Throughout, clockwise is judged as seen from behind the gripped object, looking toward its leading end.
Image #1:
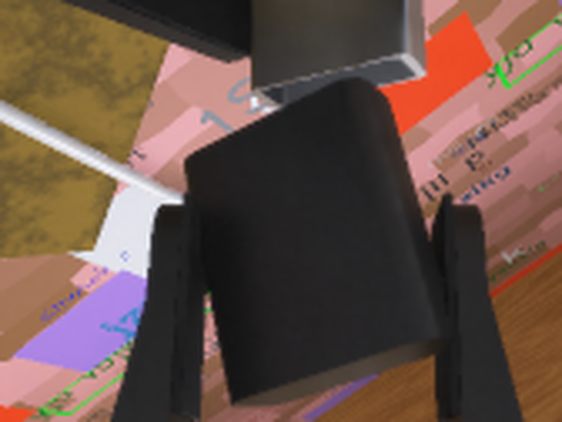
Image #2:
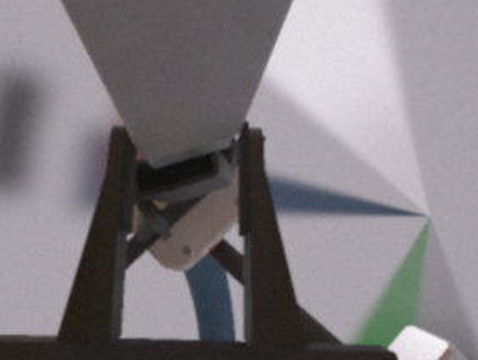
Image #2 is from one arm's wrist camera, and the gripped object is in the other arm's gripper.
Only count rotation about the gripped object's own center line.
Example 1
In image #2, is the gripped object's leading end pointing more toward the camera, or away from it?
Toward
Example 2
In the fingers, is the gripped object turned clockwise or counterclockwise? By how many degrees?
Counterclockwise, 28.5°
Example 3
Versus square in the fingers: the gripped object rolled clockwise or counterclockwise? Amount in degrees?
Counterclockwise, 28.5°
